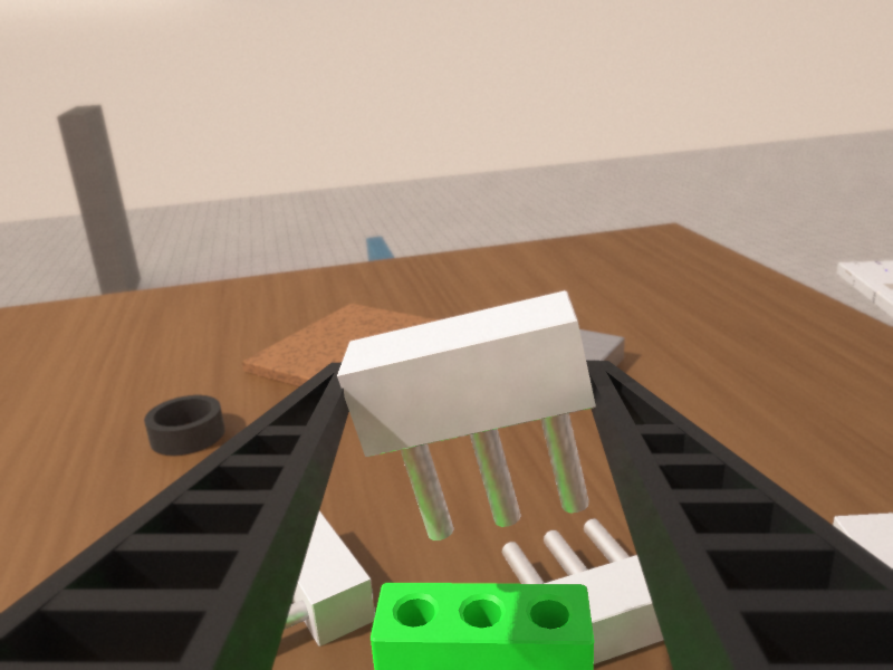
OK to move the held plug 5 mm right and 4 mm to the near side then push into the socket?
Not yet. That move goes the wrong way. Swing the held plug's upper end 12 deg right, pivoting on its leading end. Twist it 3 deg clockwise, as seen from its upper end. Shift the held plug 5 mm left and 4 mm to the near side. Then push it straight in.

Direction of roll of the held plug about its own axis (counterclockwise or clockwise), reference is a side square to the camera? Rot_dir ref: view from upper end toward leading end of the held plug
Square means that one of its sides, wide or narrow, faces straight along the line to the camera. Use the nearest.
Clockwise

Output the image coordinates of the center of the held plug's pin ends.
(507, 518)

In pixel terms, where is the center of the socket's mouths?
(482, 610)

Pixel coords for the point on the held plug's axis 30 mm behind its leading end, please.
(465, 366)

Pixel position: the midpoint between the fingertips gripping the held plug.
(469, 372)

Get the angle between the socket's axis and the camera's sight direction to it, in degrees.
46 deg

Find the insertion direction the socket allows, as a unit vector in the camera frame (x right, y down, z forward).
[0.05, 0.92, 0.39]

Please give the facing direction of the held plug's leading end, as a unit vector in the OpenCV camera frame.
[0.25, 0.90, 0.36]

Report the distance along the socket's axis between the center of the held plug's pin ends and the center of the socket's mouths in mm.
17 mm

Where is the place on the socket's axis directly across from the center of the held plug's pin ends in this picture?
(478, 532)

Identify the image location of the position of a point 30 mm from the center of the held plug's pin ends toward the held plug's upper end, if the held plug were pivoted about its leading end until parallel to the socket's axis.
(502, 362)

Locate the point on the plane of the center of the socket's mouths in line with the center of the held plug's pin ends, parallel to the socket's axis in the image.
(509, 595)
